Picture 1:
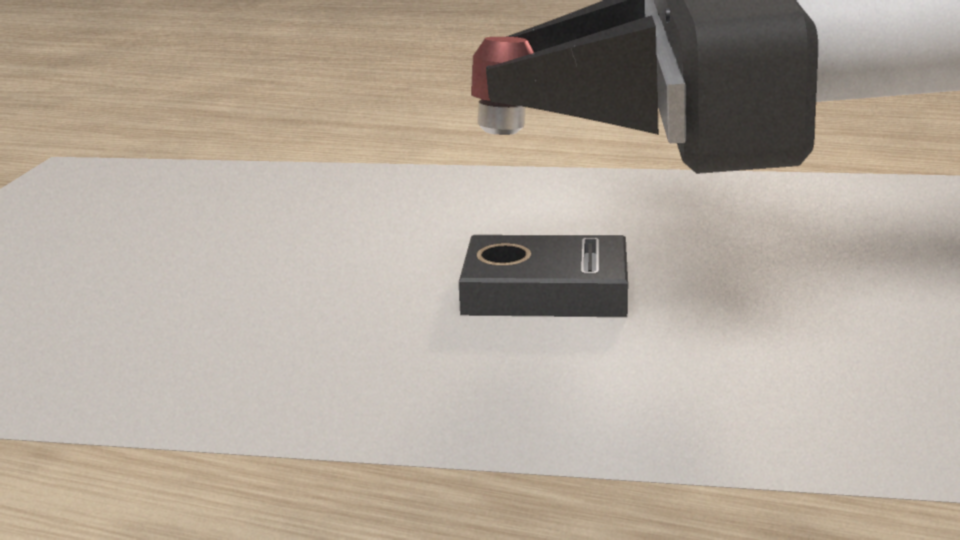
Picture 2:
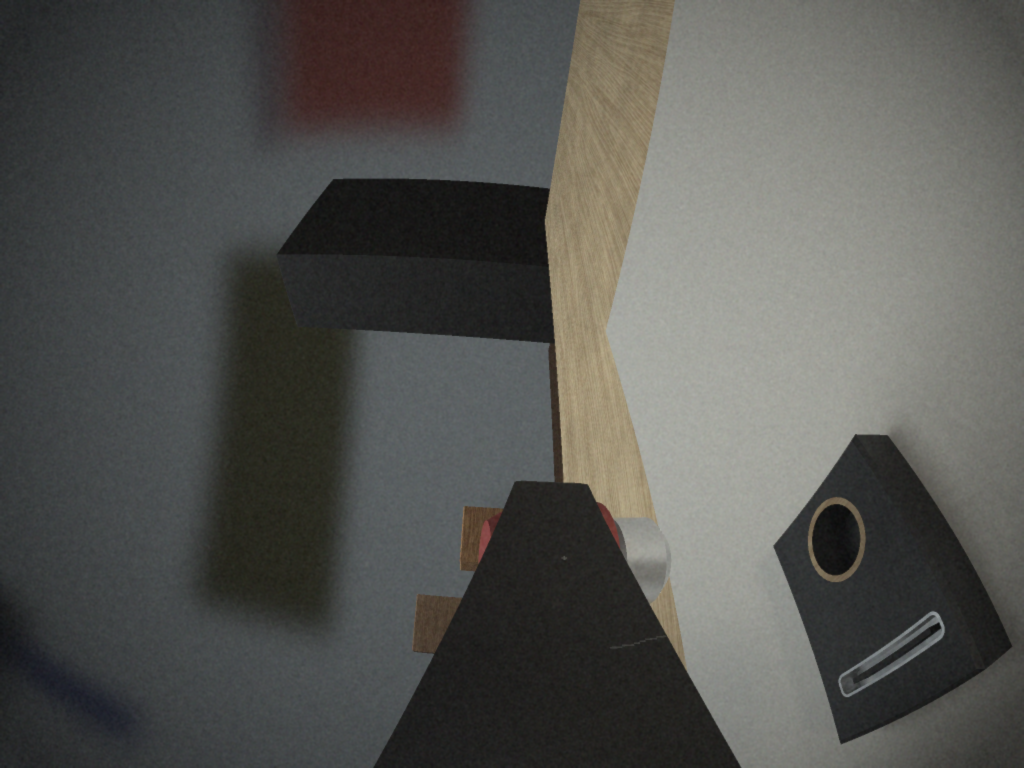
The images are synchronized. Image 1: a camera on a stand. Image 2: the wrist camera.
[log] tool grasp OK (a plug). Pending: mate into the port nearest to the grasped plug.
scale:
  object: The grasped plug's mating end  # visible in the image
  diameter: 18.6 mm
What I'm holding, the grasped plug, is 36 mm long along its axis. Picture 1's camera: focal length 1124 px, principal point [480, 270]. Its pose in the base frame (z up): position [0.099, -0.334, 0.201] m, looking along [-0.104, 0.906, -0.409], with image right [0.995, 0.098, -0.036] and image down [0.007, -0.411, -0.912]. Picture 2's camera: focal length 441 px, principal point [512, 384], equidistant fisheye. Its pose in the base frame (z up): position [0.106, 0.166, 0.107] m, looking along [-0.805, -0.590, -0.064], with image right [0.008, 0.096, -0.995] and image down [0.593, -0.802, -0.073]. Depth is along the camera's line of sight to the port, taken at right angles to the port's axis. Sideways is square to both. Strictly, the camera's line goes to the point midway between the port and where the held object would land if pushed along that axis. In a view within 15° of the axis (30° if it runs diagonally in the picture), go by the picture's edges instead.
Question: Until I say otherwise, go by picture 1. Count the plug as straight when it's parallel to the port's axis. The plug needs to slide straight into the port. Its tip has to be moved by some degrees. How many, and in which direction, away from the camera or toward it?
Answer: 5 degrees, away from the camera.

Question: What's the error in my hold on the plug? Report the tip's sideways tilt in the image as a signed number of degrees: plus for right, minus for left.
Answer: -5°

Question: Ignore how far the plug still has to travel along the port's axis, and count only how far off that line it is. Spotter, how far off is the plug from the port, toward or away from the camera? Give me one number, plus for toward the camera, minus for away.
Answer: +0.8 mm

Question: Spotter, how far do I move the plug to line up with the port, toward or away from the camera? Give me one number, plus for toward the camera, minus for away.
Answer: -0.8 mm

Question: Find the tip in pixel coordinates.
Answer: [500, 131]

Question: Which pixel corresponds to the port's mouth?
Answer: [503, 254]

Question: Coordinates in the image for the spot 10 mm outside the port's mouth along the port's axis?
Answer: [503, 231]

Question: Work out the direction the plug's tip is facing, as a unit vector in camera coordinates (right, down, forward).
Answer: [-0.05, 0.94, 0.33]

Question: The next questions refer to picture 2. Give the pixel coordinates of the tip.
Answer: [655, 560]

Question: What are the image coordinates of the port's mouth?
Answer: [835, 539]

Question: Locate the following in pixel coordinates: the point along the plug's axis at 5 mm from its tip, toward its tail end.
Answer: [634, 561]

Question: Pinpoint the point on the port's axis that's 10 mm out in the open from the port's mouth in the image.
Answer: [808, 543]

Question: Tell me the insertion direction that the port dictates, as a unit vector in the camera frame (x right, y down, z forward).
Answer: [1.00, 0.07, 0.06]

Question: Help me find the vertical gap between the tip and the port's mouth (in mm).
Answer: 53.0

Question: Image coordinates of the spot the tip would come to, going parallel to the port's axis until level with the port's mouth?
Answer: [833, 542]

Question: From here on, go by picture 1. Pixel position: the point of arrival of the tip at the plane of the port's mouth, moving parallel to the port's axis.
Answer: [504, 255]

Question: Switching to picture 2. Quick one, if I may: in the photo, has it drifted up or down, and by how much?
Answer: Down, 0.6 mm

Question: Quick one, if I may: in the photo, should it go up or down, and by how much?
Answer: Up, 0.6 mm

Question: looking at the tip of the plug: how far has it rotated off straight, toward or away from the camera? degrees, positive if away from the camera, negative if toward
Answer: +7°

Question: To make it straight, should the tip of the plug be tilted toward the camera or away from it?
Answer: The tip should be tilted 7° toward the camera.
